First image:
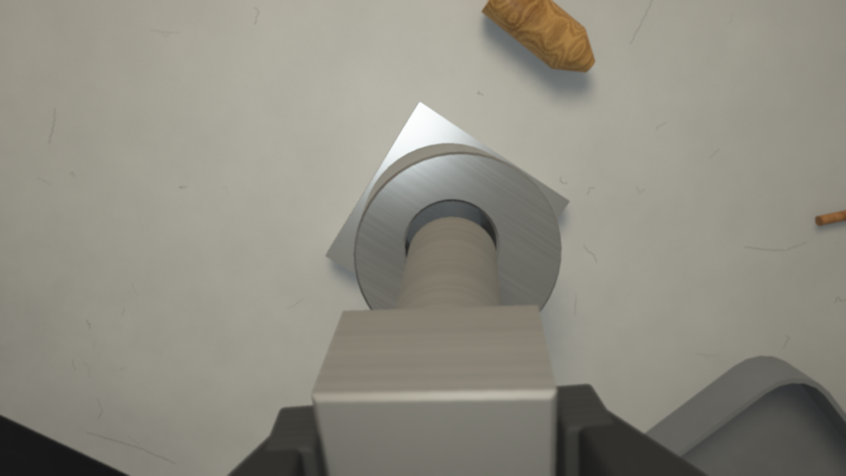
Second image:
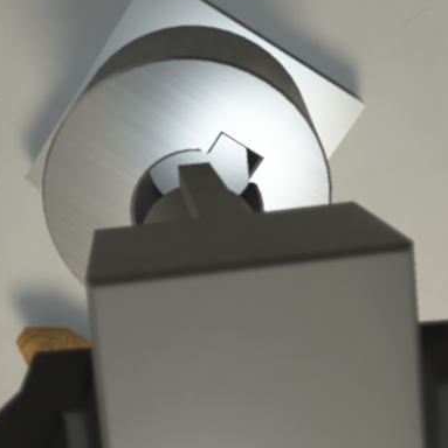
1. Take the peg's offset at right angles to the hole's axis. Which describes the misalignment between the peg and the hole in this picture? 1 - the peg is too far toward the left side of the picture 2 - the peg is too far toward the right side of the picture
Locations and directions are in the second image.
2
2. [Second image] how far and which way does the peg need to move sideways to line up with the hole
1 mm left
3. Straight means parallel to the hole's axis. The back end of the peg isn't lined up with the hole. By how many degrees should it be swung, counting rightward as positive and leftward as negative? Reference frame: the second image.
-6°
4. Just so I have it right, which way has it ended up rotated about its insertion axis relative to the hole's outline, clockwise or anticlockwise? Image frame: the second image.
Anticlockwise
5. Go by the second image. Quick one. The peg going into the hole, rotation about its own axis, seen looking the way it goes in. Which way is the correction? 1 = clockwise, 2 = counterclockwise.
1
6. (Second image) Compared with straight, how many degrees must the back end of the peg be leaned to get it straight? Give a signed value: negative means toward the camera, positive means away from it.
+11°
